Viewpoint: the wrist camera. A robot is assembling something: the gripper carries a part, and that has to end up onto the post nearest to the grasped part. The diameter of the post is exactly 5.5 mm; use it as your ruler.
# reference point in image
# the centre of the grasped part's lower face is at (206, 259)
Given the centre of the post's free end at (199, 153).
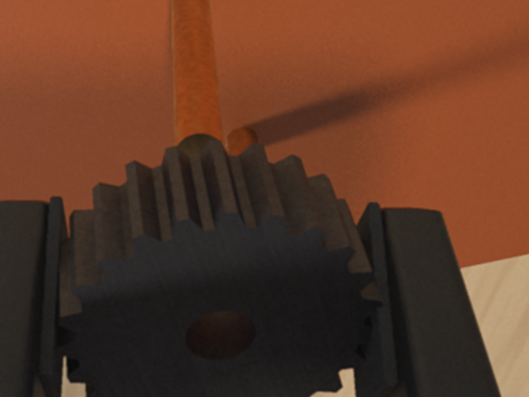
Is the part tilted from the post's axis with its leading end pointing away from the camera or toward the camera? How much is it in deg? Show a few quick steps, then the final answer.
If it were straight, the part would be seen about 41° from end-on
It's seen about 45° from end-on
Its back end leans 45 - 41 = 4° away from the camera, so its leading end points toward the camera
=> 4° toward
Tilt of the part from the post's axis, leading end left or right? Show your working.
Leading end at (206, 259)
10 mm back along its center line: (221, 341)
If it were straight, that would be at (211, 337)
The difference has a component of 10.4 px right
At about 11.6 px/mm, that's 10.4 / 11.6 = 0.9 mm
Its back end leans asin(0.9 / 10) = 5° that way, so its leading end points left
=> Left
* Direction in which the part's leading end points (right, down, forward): [-0.08, -0.57, 0.82]
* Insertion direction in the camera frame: [0.02, -0.53, 0.85]
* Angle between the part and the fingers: 27°
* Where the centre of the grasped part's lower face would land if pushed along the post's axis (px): (199, 153)
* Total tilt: 6°
